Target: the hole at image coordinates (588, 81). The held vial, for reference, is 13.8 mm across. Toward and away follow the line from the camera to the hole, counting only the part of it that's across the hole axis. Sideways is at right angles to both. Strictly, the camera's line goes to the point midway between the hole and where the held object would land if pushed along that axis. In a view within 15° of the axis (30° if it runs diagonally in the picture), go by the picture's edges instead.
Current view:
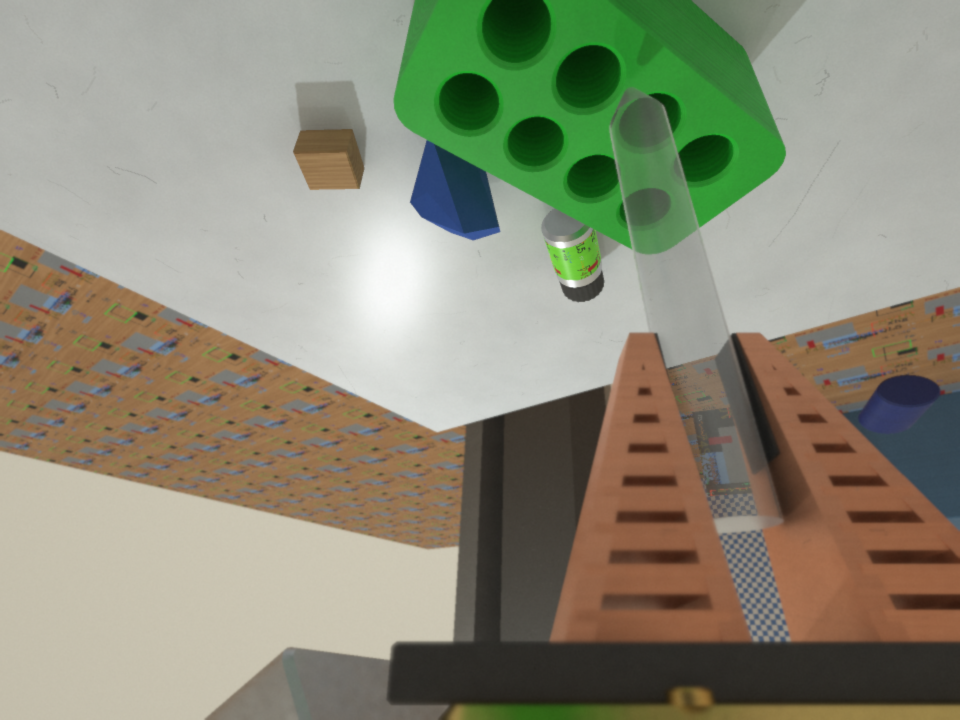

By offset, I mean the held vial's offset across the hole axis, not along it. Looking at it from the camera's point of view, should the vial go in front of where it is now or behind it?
front

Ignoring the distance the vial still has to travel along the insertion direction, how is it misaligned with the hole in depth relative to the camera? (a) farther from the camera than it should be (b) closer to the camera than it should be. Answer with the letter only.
a

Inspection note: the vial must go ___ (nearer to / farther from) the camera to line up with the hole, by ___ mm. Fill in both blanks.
Nearer to, 4.2 mm

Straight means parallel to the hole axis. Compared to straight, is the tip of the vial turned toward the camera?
Yes

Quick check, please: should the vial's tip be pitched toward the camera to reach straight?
No

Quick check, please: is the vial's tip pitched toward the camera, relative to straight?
Yes

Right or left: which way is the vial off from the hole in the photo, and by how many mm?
Right, 9.9 mm

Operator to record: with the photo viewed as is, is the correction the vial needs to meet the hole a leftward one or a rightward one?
Leftward

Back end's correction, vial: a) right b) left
b
